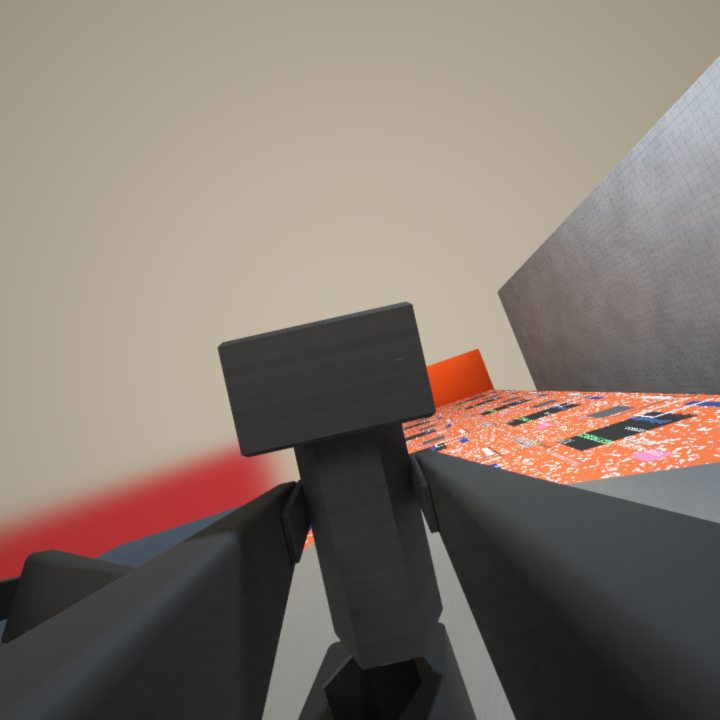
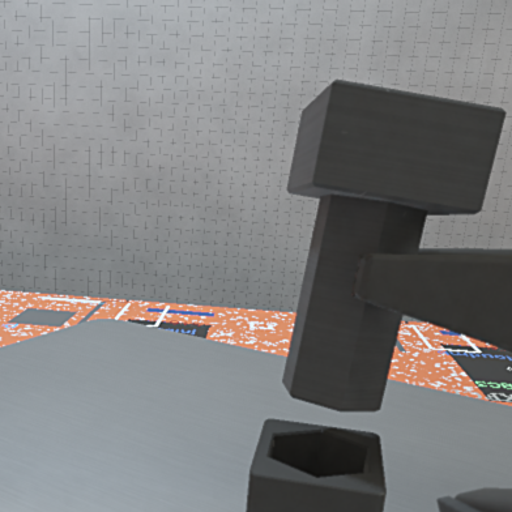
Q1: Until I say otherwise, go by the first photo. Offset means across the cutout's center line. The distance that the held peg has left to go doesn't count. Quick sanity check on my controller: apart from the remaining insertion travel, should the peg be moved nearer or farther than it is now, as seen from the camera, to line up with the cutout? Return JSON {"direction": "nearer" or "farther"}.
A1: {"direction": "farther"}
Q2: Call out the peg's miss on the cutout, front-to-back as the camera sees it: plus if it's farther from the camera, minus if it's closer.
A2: -4 mm
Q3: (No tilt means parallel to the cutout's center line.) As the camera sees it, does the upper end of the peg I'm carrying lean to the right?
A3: Yes
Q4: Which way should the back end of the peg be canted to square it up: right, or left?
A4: It should be canted left.
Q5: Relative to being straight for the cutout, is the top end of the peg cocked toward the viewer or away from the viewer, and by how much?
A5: Toward the viewer, 8°
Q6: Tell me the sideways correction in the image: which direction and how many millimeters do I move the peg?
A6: Left, 8 mm
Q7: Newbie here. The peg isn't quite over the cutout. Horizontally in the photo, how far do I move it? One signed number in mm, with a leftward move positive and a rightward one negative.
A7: +8 mm
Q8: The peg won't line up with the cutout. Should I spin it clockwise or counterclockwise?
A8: Spin it 12° clockwise.
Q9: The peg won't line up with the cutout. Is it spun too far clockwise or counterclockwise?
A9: It's spun 12° too far counterclockwise.
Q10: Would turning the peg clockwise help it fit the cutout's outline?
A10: Yes.
